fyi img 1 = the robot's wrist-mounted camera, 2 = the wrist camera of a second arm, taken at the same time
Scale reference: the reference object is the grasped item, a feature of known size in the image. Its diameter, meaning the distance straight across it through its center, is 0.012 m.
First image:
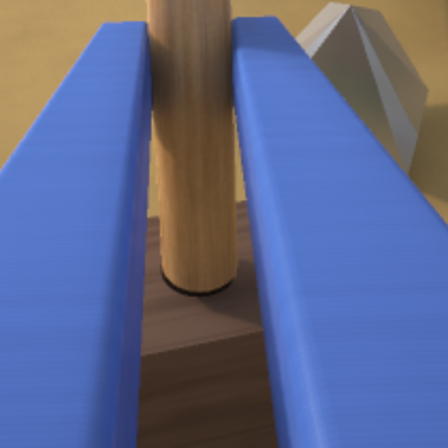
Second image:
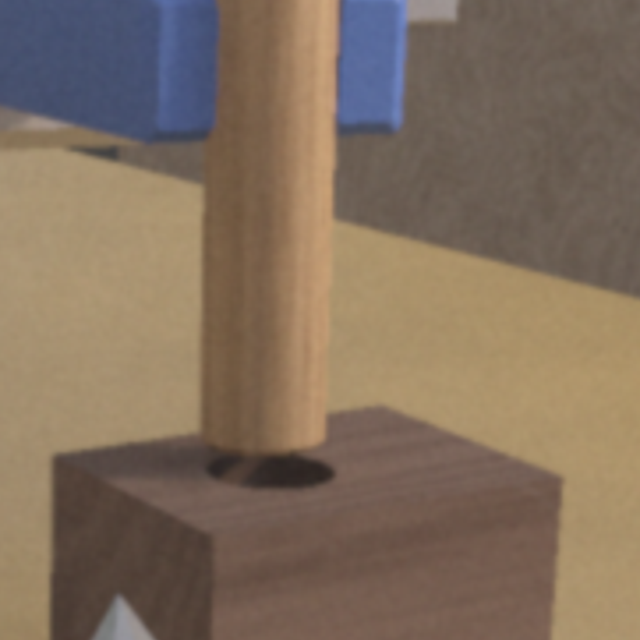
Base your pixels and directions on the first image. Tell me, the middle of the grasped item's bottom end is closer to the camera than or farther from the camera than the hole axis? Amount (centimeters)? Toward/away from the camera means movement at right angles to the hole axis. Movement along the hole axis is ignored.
0.21 cm closer
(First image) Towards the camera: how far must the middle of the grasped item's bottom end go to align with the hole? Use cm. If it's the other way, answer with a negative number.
-0.21
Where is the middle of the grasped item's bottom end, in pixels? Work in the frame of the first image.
(200, 265)
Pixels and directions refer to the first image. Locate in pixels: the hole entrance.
(199, 268)
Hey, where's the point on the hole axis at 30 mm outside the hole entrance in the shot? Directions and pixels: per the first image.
(192, 101)
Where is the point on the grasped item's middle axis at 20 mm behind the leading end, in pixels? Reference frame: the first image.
(195, 157)
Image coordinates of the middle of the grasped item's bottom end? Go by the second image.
(261, 443)
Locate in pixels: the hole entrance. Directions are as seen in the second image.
(270, 471)
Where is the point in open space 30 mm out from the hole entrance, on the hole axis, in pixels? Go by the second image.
(282, 154)
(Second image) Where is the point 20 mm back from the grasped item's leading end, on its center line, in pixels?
(266, 233)
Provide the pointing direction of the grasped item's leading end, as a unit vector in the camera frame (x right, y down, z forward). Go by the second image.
[0.00, 0.95, 0.30]
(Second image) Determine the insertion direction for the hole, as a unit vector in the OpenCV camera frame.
[-0.01, 0.94, 0.34]
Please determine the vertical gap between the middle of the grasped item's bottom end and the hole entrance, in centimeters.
0.22
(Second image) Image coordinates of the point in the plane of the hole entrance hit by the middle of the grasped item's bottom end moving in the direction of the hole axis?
(261, 465)
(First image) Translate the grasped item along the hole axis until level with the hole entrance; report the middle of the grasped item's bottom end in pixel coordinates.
(200, 277)
